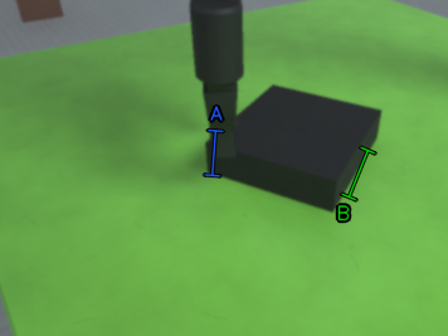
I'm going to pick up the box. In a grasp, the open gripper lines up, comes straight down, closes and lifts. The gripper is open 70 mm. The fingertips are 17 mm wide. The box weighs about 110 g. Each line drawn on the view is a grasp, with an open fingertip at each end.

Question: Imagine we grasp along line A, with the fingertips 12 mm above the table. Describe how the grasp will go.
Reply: It slips out as the fingers close.
